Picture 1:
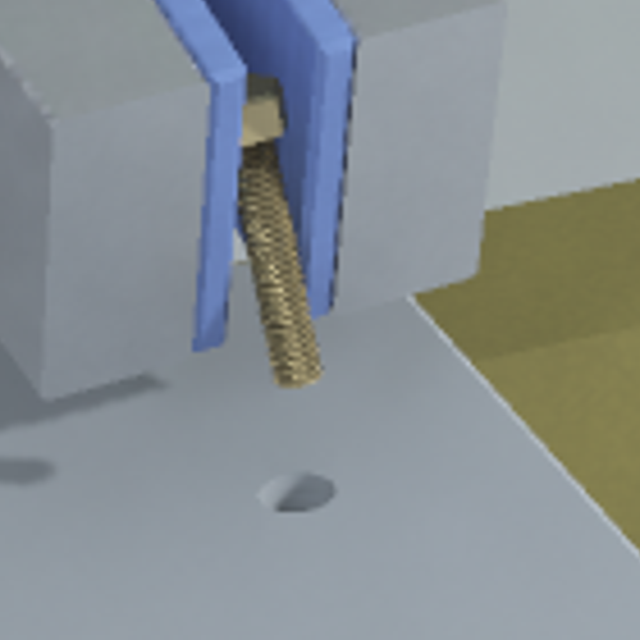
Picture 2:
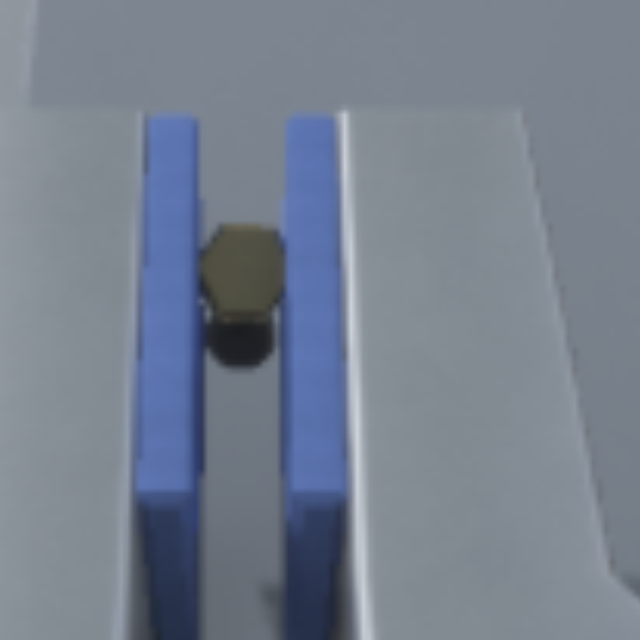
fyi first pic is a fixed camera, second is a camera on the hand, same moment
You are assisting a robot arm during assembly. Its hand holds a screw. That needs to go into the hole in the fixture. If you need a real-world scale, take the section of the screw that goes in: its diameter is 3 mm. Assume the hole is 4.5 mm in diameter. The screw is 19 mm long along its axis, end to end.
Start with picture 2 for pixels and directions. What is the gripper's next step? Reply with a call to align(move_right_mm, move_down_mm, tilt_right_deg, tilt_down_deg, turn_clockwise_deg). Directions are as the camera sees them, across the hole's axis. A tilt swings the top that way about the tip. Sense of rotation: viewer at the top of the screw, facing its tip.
align(0.5, 0.6, -3, -8, 0)

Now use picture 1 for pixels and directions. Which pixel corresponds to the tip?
[298, 378]

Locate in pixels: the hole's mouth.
[297, 492]

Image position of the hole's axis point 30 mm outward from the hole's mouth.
[252, 43]

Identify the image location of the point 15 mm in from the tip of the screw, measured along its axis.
[250, 144]

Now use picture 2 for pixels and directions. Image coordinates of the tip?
[231, 299]

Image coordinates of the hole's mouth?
[240, 335]

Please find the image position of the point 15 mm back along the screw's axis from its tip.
[242, 276]

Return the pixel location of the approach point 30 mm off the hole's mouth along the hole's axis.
[239, 214]

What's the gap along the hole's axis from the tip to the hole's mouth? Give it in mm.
8.0 mm

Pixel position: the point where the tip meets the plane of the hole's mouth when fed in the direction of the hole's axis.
[232, 326]

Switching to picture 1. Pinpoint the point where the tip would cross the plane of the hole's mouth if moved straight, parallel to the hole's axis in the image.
[309, 494]
